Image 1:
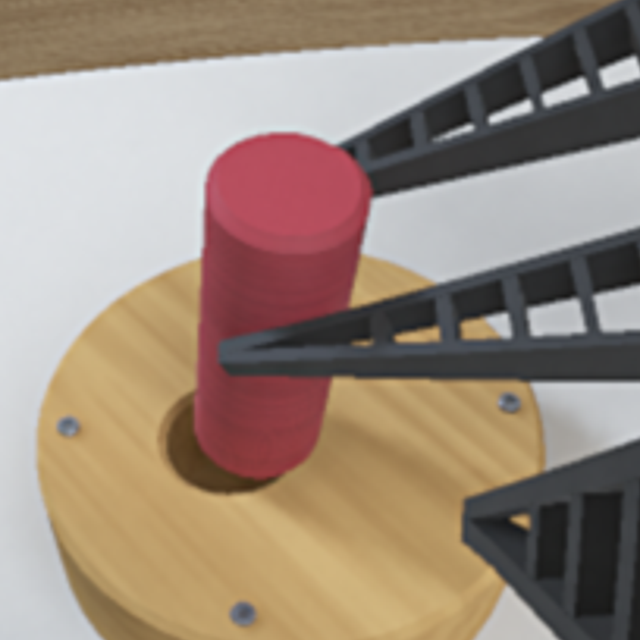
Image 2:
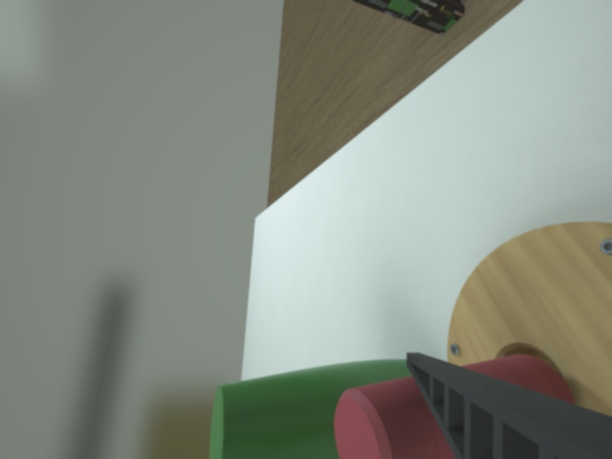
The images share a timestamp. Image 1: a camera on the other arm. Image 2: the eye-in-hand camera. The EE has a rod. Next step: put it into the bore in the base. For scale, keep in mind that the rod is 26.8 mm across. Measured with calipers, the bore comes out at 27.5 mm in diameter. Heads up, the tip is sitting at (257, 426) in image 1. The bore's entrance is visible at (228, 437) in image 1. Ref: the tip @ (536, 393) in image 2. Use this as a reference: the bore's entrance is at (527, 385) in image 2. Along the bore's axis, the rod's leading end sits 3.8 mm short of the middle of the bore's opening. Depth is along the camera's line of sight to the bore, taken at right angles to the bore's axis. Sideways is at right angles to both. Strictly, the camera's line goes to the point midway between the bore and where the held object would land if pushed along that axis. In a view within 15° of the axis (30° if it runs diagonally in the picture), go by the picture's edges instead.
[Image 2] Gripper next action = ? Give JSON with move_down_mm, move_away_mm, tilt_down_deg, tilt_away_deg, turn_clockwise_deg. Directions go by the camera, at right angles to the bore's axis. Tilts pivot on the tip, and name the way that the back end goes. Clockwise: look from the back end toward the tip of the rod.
{"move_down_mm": -2.7, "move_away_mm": 5.5, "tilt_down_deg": -7, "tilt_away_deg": 1, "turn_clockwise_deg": 0}
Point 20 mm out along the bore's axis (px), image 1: (226, 378)
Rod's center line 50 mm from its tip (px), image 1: (277, 279)
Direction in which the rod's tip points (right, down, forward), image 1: [0.01, 0.61, 0.79]
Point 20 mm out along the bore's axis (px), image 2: (486, 388)
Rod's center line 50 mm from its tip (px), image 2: (427, 424)
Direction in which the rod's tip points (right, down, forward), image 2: [0.91, 0.02, 0.40]
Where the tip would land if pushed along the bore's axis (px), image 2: (543, 393)
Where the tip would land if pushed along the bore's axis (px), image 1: (257, 437)

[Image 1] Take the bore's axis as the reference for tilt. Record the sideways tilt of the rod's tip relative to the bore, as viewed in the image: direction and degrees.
Left, 4°

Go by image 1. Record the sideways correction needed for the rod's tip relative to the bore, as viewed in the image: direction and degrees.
Right, 4°

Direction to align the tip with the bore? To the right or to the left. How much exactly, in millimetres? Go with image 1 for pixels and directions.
Left, 6 mm
